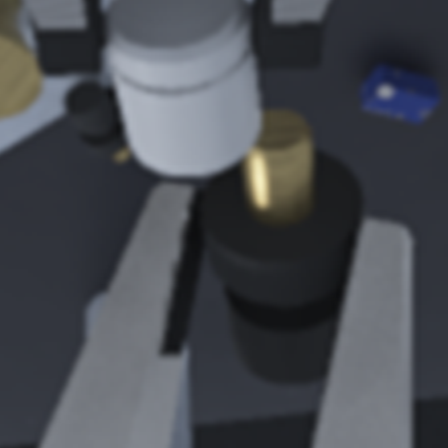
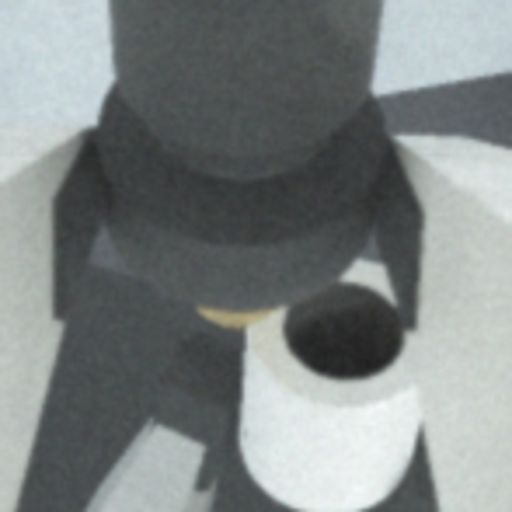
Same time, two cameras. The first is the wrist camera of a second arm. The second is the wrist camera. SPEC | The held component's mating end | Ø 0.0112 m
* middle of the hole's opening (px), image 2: (344, 330)
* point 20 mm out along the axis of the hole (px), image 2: (363, 209)
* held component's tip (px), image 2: (235, 288)
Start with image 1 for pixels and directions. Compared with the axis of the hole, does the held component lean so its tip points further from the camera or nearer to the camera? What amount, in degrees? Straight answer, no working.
further, 3.2°
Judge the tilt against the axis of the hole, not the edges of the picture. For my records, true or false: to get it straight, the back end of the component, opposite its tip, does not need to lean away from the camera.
False
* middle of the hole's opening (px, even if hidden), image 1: (194, 128)
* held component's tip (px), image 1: (275, 129)
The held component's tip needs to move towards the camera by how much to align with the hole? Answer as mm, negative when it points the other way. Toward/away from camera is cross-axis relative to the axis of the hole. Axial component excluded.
-1.2
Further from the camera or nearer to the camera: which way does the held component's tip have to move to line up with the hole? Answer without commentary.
further
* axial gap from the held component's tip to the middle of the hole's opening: 1.5 mm
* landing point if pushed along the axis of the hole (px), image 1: (274, 122)
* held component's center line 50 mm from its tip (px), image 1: (291, 325)
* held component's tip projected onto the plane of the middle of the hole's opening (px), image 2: (235, 297)
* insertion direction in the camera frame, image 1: [-0.14, -0.64, -0.75]
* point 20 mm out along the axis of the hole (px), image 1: (208, 211)
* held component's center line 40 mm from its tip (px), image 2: (245, 25)
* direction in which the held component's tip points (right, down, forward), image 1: [-0.14, -0.69, -0.71]
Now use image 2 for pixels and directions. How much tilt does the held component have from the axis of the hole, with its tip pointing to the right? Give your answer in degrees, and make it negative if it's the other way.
0.6
